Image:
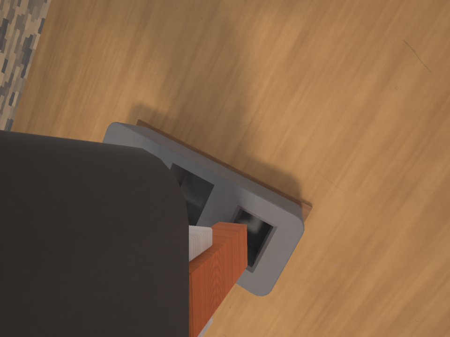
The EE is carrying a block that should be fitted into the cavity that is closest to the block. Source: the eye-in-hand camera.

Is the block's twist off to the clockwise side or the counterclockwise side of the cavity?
counterclockwise
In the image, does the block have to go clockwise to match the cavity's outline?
Yes.
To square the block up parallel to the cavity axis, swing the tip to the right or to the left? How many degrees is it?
Left, 7.1°
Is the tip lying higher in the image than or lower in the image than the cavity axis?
Lower
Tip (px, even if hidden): (233, 243)
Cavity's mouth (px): (245, 239)
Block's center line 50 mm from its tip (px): (190, 283)
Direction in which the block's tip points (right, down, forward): [0.40, -0.07, 0.92]
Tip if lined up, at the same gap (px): (244, 241)
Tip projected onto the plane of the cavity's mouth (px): (234, 241)
